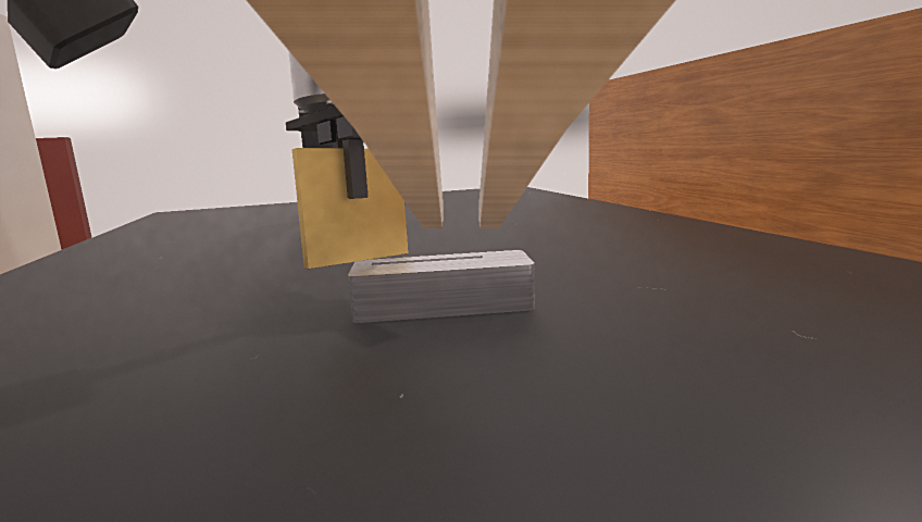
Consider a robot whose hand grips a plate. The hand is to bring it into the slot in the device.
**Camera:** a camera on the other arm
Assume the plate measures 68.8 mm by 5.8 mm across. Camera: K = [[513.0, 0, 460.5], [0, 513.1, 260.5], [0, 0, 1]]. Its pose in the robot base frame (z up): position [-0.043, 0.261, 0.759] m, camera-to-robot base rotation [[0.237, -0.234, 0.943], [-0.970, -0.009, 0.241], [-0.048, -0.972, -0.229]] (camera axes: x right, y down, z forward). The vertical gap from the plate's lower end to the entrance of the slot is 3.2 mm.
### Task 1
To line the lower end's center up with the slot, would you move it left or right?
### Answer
Right
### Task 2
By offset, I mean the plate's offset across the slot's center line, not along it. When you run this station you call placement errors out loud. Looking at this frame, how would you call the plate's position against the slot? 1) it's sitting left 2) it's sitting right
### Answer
1
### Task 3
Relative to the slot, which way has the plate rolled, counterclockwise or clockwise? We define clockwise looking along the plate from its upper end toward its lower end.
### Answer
Counterclockwise
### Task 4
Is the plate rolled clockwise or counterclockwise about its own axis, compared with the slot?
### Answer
Counterclockwise
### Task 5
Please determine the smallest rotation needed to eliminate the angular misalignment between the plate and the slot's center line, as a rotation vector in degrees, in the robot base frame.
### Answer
[2, -5, 0]
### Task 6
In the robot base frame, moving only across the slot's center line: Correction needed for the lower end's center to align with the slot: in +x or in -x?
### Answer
+x
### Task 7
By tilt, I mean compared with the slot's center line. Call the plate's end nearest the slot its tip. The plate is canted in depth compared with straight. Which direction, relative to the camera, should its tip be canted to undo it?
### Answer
Away from the camera
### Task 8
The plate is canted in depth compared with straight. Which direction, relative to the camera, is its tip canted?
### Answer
Toward the camera
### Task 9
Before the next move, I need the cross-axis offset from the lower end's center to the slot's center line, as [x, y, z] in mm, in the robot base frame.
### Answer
[14.7, -38.6, 0.0]
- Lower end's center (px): (359, 260)
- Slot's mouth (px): (427, 260)
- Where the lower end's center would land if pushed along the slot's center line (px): (360, 265)
